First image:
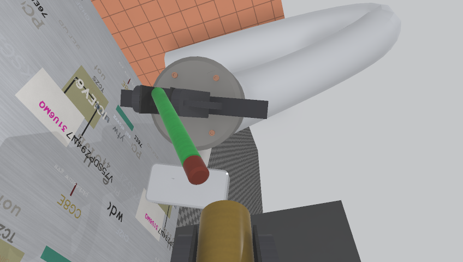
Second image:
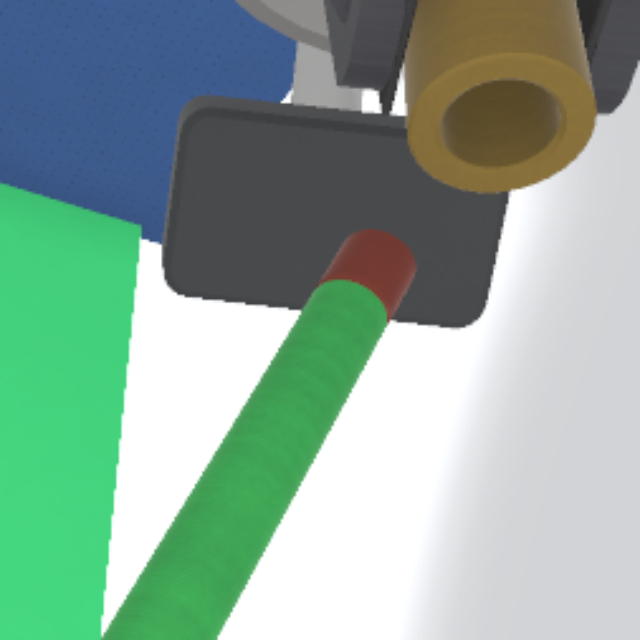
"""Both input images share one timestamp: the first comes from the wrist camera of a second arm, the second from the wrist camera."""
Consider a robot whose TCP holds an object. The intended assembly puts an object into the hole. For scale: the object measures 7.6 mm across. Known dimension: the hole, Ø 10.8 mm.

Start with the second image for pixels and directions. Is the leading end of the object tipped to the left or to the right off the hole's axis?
right
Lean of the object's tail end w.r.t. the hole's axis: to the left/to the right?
left
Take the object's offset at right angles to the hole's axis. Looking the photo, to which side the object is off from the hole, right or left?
Left
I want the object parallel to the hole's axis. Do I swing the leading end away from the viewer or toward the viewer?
toward
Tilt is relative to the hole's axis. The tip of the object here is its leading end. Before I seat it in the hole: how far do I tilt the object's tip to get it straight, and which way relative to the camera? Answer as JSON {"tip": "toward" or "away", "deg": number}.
{"tip": "toward", "deg": 10}
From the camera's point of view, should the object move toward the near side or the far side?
Toward the near side.
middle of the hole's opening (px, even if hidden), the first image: [225, 216]
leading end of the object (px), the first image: [199, 177]
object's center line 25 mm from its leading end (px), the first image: [182, 142]
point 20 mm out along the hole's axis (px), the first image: [225, 177]
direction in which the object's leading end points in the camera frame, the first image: [0.38, 0.45, -0.81]
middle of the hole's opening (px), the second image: [500, 128]
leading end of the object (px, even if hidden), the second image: [381, 255]
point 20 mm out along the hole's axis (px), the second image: [518, 278]
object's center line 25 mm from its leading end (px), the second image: [287, 416]
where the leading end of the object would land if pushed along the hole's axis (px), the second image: [379, 208]
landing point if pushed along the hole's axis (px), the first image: [198, 191]
